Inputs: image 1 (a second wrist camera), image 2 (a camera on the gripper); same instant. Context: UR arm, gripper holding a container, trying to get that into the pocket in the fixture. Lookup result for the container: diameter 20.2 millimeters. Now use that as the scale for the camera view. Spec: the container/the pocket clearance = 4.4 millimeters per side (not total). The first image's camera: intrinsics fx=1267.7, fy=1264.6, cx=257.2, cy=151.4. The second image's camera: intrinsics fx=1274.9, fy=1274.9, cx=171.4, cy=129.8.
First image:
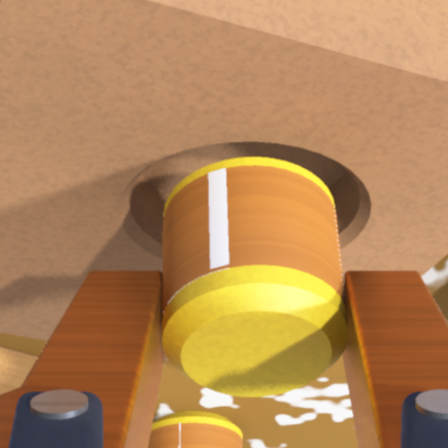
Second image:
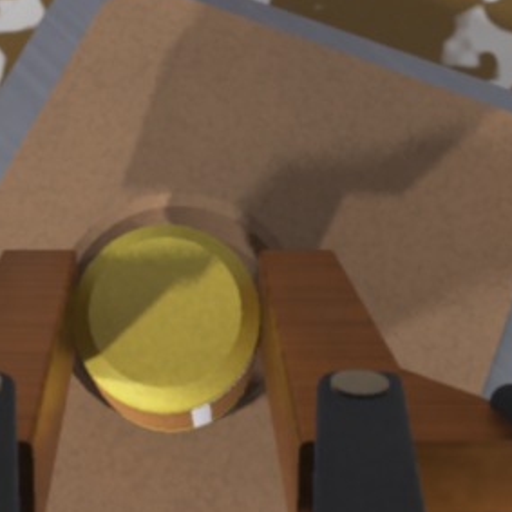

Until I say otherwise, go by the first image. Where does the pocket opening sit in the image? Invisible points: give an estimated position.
(244, 213)

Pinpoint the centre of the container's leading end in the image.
(248, 203)

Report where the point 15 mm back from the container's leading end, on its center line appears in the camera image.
(253, 304)

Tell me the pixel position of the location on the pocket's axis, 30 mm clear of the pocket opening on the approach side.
(248, 442)

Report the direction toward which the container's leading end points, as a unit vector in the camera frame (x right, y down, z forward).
[-0.04, -0.72, 0.69]

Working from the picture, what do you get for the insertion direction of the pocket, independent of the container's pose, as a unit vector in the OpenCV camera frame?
[-0.02, -0.83, 0.56]

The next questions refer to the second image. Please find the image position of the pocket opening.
(177, 304)

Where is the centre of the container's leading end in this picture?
(173, 349)

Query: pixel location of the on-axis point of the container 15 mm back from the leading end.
(167, 324)

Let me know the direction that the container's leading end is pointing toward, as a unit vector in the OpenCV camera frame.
[0.04, 0.35, 0.94]

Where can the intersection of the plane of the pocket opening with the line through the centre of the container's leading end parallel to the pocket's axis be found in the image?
(173, 357)

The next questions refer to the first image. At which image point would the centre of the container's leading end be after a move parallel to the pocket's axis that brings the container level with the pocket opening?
(248, 182)

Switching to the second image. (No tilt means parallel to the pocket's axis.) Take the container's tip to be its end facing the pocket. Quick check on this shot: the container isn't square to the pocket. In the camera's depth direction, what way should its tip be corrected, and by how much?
Toward the camera, 9°

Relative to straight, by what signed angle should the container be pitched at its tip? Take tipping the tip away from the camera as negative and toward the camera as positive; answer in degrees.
+9°

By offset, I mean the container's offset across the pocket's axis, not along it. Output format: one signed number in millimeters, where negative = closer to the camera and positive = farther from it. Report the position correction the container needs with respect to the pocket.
7.0

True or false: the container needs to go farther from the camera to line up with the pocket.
True

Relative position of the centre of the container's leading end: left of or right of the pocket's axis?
Left

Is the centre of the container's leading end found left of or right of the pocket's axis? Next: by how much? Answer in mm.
0.8 mm left

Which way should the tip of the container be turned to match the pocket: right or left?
Left

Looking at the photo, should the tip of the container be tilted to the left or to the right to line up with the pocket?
To the left.

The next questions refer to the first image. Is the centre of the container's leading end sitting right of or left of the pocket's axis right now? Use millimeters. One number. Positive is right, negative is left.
0.5
